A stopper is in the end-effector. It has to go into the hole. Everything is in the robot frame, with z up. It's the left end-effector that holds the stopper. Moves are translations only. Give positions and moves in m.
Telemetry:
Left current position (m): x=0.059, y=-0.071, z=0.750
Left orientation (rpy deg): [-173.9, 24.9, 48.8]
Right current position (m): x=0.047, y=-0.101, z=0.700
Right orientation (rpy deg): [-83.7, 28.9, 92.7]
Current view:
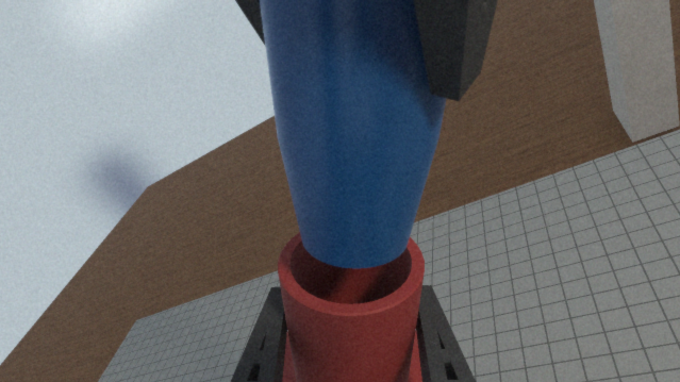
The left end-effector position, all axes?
x=0.059, y=-0.071, z=0.750
